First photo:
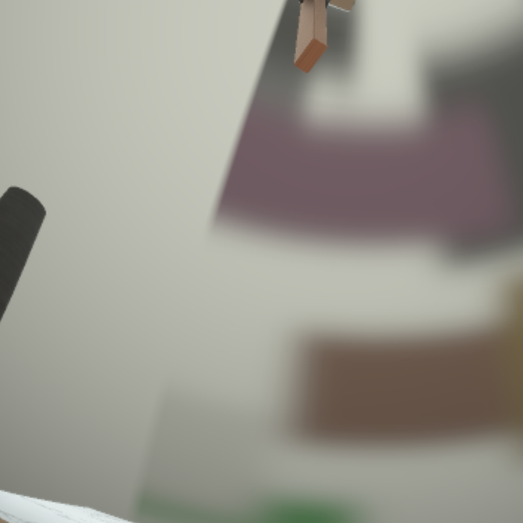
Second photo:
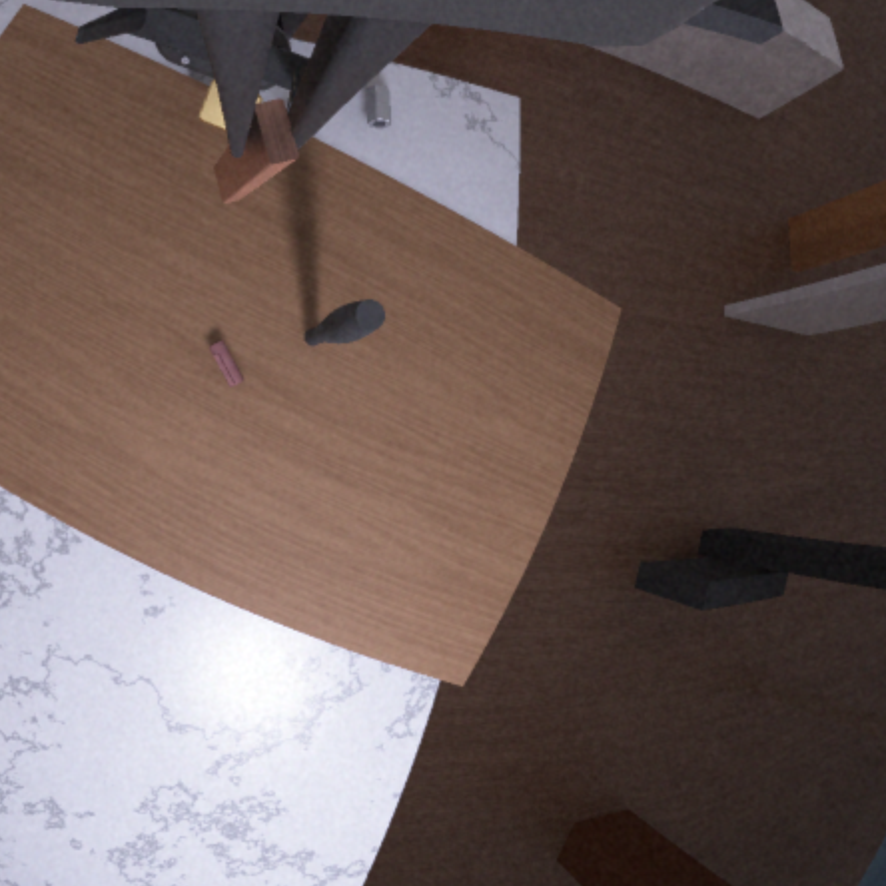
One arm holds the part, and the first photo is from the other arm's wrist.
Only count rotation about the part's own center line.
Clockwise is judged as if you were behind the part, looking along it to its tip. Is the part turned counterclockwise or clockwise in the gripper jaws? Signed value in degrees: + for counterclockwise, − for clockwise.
15.8
